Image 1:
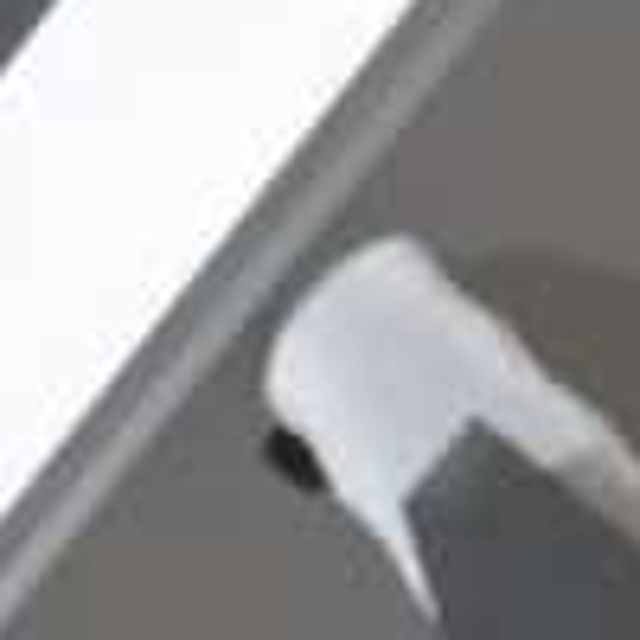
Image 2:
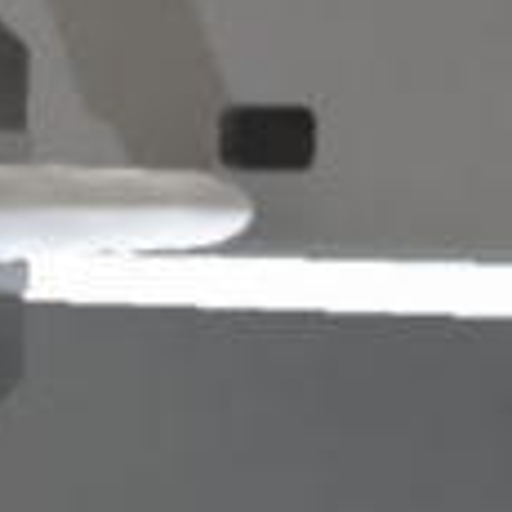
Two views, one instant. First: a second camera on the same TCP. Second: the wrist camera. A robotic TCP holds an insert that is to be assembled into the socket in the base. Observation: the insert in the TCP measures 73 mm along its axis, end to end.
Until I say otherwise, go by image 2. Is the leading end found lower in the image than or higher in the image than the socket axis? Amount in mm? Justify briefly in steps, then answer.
Leading end at [193, 208], socket at [266, 137]
Gap along the axis ≈ 0.2 mm
Pushed straight in, it lands at [194, 208]
Its miss has a component of 73.3 px toward the bottom of the picture
Scale that way ≈ 11.98 px/mm
Offset = 73.3 / 11.98 = 6.1 mm
=> Lower, 6.1 mm

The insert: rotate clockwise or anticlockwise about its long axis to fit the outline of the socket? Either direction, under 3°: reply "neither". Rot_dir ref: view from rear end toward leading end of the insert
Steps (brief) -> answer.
Across its leading end, its midline runs from [193, 221] to [193, 194]
Matched to the socket, that would run from [193, 221] to [193, 194]
So it's rolled about 0°
=> neither

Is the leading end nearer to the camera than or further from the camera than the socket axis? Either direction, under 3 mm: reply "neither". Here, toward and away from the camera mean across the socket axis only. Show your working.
Image 2: leading end at [193, 208], socket at [266, 137]
Image 1: leading end at [320, 297], socket at [327, 426]
Let g be the gap along the axis, d the offset away from image 2's camera, and s the offset downward in image 2
s ≈ 6.1 mm
In image 2 it looks 5.4 mm out along the axis: 0.27 g + 0.96 d - 0.06 s = 5.4
In image 1 it looks -6.2 mm out along the axis: 0.43 g - 0.13 d - 0.9 s = -6.2
Solving: g = 0.2 mm, d = 6.0 mm
=> Further

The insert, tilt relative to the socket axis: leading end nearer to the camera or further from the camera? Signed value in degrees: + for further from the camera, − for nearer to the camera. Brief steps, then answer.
If it were straight, the insert would be seen about 17° from end-on
It's seen about 15° from end-on
Its rear end leans 17 - 15 = 2° nearer to the camera, so its leading end points further from the camera
=> 2
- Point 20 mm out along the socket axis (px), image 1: [432, 538]
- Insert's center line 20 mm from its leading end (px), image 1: [417, 406]
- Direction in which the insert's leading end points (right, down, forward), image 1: [-0.08, -0.33, 0.94]
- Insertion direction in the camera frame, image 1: [-0.10, -0.30, 0.95]
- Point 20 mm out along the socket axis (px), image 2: [194, 130]
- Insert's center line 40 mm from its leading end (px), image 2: [35, 211]
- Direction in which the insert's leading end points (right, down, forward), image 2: [0.35, 0.01, 0.94]
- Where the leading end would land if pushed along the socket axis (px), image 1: [319, 296]

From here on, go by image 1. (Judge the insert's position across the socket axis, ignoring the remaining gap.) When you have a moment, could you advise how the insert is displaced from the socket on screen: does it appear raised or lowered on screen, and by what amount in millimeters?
Raised, 8.5 mm

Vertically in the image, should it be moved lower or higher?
Lower
